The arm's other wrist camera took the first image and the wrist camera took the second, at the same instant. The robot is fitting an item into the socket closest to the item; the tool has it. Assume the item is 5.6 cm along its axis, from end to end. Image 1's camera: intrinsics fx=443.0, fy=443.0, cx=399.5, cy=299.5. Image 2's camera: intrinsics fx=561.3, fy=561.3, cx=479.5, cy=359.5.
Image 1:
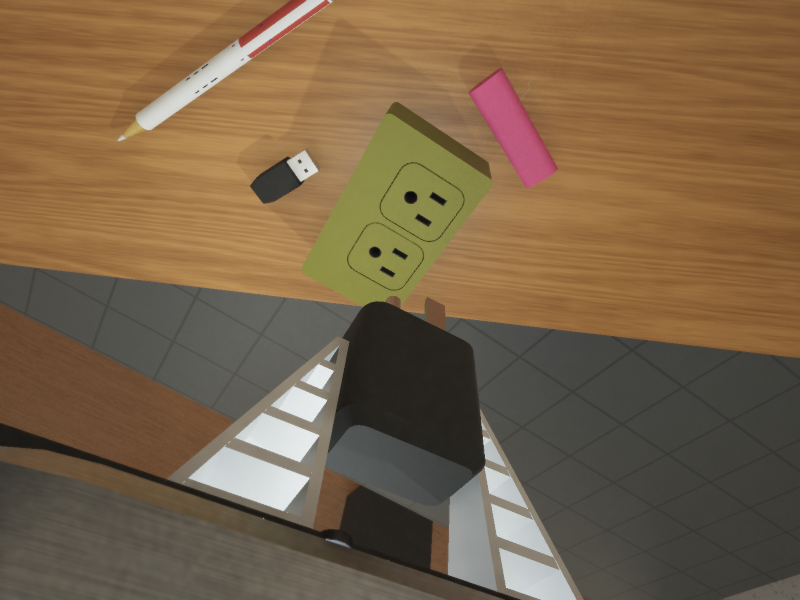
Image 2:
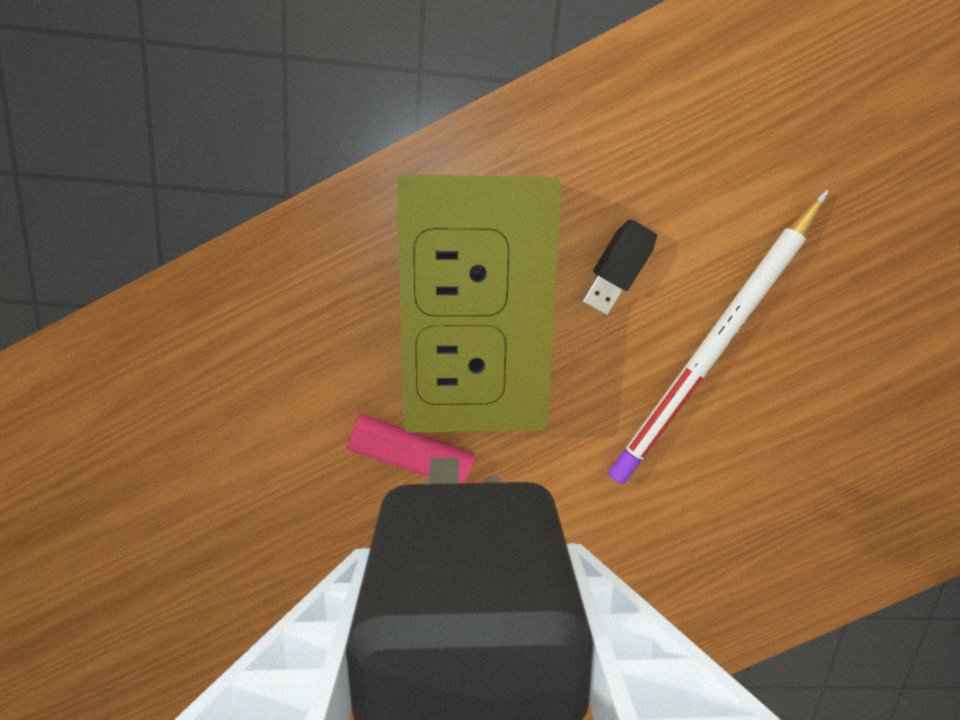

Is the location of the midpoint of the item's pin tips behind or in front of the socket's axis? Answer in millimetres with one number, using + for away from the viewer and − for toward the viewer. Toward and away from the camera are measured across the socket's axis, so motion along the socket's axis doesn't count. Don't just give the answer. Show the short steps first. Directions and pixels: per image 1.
Image 1: tip at [410, 309], socket at [421, 204]
Image 2: tip at [467, 484], socket at [461, 365]
Let g be the gap along the axis, d the offset away from image 1's camera, and s the offset to the right in image 1
s ≈ 2.4 mm
In image 1 it looks 32.0 mm out along the axis: 0.38 g + 0.93 d - 0.01 s = 32.0
In image 2 it looks 27.3 mm out along the axis: 0.32 g - 0.92 d + 0.25 s = 27.3
Solving: g = 83.9 mm, d = 0.2 mm
Answer: 0.2
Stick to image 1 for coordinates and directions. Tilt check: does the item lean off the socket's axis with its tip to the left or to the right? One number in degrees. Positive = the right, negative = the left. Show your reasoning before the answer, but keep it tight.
Tip at [410, 309]
50 mm back along its center line: [399, 444]
If it were straight, that would be at [389, 441]
The difference has a component of 10.9 px to the right
At about 4.59 px/mm, that's 10.9 / 4.59 = 2.4 mm
Its rear end leans asin(2.4 / 50) = 3° that way, so its tip points to the left
Answer: -3
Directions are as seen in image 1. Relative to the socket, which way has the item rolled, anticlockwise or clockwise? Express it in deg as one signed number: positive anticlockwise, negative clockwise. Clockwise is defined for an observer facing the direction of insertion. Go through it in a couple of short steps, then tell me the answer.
Across its tip, its midline runs from [386, 297] to [432, 320]
Matched to the socket, that would run from [387, 297] to [432, 320]
So it's rolled about 1° anticlockwise
Answer: 1
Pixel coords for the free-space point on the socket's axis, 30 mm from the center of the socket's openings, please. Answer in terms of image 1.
[416, 231]
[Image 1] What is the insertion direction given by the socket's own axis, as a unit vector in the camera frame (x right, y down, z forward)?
[0.11, -0.56, 0.82]
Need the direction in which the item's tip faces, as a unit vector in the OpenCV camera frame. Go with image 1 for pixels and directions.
[0.06, -0.58, 0.82]
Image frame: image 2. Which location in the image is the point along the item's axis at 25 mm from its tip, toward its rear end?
[468, 552]
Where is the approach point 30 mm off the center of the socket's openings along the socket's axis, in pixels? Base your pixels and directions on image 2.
[465, 394]
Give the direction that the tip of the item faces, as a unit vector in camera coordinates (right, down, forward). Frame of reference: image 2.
[-0.03, -0.31, 0.95]
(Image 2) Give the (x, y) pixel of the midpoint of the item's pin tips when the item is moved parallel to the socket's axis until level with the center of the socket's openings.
[454, 368]
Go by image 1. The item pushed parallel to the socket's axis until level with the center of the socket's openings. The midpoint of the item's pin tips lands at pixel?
[426, 205]
